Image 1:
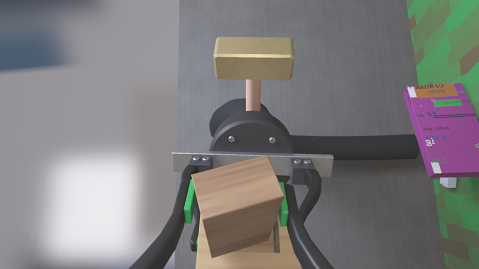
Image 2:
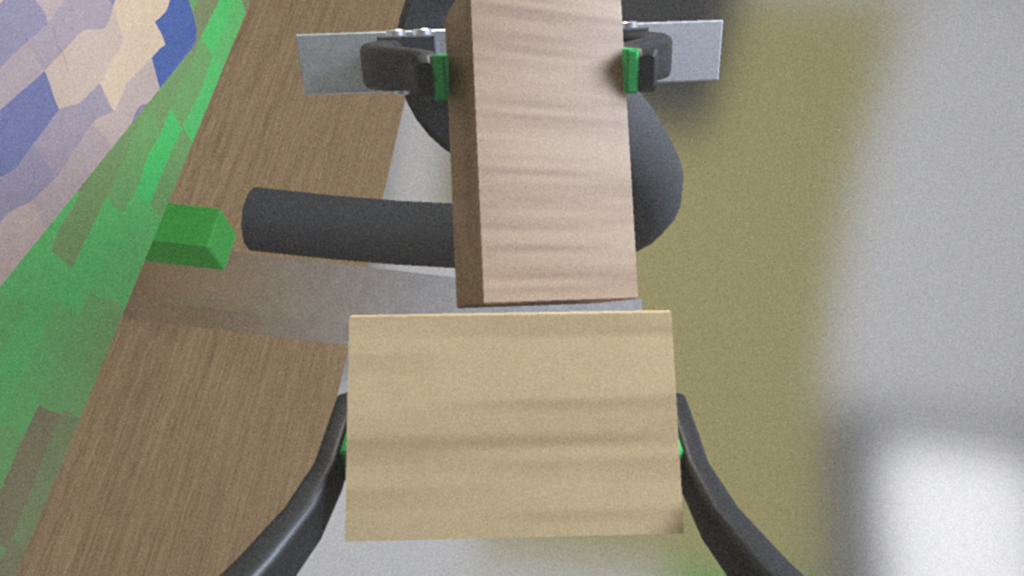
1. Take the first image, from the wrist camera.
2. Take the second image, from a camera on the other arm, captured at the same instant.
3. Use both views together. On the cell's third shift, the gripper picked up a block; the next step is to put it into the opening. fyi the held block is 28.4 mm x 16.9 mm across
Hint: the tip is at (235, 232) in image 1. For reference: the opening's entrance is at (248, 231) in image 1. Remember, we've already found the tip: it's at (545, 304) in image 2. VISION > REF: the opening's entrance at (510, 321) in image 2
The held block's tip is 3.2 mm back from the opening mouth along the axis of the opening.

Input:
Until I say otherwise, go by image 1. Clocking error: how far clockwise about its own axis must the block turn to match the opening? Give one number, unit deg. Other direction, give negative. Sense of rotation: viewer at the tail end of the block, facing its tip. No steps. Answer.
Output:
+19
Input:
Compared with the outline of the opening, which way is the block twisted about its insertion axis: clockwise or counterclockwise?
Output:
It's twisted counterclockwise.
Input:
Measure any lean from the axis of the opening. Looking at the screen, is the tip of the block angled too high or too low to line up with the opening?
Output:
Too low
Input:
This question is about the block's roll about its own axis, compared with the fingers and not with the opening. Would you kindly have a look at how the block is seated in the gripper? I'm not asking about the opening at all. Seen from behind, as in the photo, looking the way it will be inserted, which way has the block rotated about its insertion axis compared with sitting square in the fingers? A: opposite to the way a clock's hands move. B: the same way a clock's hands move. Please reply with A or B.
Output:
A
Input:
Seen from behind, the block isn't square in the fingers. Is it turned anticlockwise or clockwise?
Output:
anticlockwise
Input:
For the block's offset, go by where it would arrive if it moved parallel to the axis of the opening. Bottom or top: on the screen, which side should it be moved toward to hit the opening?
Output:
top
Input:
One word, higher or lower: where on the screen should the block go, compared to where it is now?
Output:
higher
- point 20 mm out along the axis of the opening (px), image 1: (249, 222)
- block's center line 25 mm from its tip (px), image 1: (236, 215)
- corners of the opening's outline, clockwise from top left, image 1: (218, 211), (278, 213), (279, 253), (216, 251)
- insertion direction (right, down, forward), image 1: [0.01, 0.49, 0.87]
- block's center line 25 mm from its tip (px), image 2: (538, 167)
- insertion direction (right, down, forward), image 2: [0.02, 0.99, -0.15]
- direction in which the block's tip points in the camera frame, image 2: [0.05, 1.00, -0.06]
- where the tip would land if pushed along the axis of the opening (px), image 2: (545, 321)
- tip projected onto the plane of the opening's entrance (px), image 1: (235, 233)
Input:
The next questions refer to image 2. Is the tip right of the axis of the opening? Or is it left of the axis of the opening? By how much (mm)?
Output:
6.3 mm right
